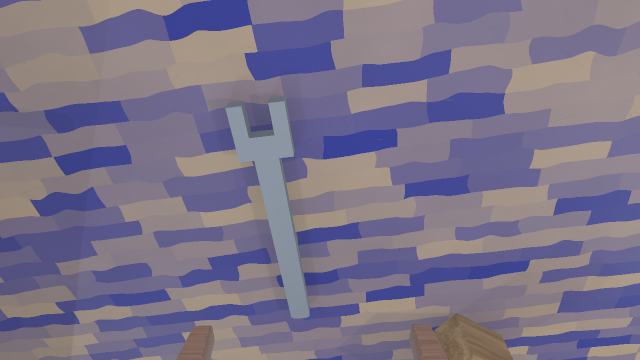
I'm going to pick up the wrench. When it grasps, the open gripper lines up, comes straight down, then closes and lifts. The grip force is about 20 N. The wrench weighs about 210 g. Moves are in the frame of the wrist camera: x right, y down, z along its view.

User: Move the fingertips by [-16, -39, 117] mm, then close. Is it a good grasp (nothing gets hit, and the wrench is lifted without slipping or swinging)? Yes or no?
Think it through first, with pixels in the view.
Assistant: Open fingertips: [241, 197] and [342, 197]
Their height above the table: 5 mm
Way in: clear.
The fingers overlap it by 4 mm from their tips.
Width at the pads: 15 mm
Once gripped, the pads press on it head-on.
Weight: about 210 g
Center of mass: [280, 217], 17 mm horizontally from the middle of where it's gripped
The pads can hold that.
Answer: Yes

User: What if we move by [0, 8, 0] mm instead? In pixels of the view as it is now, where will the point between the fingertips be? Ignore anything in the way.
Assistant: [312, 355]
